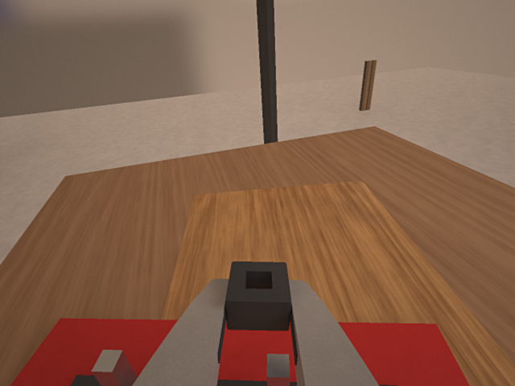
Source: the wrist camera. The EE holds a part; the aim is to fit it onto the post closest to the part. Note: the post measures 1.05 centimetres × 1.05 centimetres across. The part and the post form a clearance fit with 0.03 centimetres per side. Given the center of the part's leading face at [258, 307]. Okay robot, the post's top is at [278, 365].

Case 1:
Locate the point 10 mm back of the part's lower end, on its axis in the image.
[258, 288]
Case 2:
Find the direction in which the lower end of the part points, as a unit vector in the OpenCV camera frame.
[-0.01, 0.93, 0.37]
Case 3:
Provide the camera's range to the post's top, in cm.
15.5 cm
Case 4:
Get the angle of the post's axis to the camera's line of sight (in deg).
28°
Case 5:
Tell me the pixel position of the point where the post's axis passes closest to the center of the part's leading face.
[276, 322]
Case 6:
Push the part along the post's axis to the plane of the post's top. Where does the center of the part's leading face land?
[262, 349]
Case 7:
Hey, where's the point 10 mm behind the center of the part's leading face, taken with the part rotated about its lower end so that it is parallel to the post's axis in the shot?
[256, 291]
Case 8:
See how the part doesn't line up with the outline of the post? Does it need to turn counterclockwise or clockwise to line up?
clockwise
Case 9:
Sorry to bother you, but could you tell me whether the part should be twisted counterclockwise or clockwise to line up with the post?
Clockwise
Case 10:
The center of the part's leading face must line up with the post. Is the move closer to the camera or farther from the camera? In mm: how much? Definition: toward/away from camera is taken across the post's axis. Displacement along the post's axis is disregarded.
Closer, 7.8 mm
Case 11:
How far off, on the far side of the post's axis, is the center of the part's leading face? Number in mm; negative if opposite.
7.8
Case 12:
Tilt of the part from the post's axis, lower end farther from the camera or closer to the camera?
Closer
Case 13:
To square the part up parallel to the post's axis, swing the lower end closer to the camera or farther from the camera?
Farther
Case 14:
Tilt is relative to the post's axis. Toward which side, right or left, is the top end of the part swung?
right
